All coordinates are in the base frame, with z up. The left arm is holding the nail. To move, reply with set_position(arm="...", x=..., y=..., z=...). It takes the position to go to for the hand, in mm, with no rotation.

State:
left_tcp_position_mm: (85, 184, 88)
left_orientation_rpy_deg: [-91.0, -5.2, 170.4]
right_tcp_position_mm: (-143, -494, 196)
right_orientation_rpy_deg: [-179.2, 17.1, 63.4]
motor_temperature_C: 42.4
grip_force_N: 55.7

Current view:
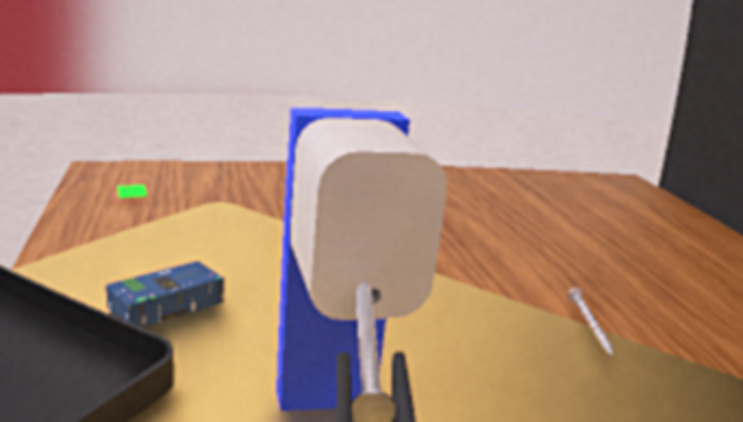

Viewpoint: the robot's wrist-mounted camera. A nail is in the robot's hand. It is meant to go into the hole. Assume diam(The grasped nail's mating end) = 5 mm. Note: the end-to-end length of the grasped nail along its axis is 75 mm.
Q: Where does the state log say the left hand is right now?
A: (85, 184, 88)

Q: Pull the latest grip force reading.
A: 55.7 N

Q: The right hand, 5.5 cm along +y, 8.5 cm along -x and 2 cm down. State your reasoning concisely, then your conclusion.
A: Now at (-143, -494, 196)
Move by (-85, 55, -20)
x: -143 - 85 = -228
y: -494 + 55 = -439
z: 196 - 20 = 176
Final answer: set_position(arm="right", x=-228, y=-439, z=176)
